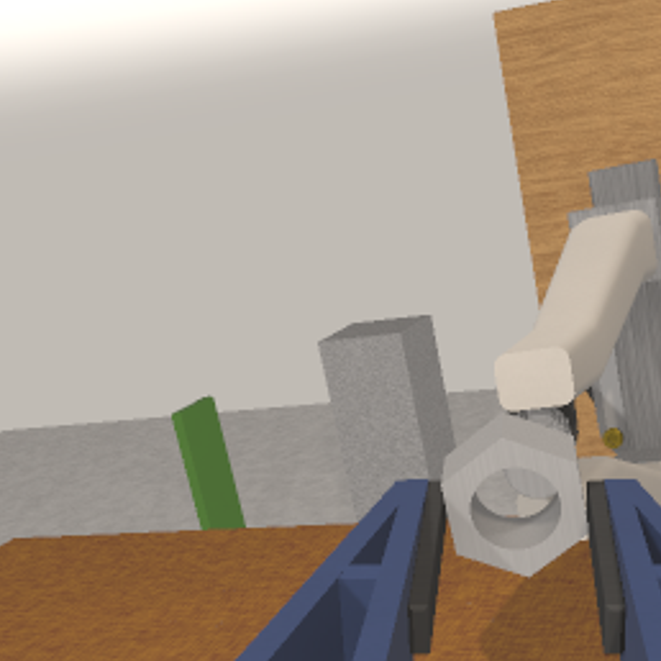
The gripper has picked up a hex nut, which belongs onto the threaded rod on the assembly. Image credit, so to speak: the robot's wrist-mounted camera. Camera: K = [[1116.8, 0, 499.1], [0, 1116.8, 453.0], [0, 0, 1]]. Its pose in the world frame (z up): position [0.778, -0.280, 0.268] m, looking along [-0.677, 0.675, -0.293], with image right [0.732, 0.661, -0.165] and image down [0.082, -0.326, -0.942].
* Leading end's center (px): (515, 479)
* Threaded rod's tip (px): (537, 465)
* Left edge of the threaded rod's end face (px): (503, 465)
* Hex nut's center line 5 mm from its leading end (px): (515, 496)
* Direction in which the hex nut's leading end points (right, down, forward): [0.01, -0.39, 0.92]
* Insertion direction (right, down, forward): [0.05, -0.18, 0.98]
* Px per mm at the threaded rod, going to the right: 7.2
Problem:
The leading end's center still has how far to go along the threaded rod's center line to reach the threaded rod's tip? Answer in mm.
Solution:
Unclear when looking along the axis: probably 8 to 25 mm. A look from the side would help.
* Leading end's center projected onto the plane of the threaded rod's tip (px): (519, 455)
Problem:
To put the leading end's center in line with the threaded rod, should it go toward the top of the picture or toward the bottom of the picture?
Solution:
Down
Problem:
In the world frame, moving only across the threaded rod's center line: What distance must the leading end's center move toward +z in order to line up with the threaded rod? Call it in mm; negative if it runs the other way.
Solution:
-1.8
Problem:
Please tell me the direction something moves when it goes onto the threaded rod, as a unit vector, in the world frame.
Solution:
[-0.64, 0.75, -0.13]
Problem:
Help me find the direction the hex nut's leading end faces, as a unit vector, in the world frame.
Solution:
[-0.65, 0.76, 0.10]
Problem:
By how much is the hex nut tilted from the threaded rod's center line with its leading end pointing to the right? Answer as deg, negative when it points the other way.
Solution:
-2.0
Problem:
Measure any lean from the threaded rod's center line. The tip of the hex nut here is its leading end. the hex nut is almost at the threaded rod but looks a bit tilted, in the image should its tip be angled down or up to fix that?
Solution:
its tip should be angled down.
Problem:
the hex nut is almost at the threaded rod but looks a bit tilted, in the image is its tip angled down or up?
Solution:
its tip is angled up.
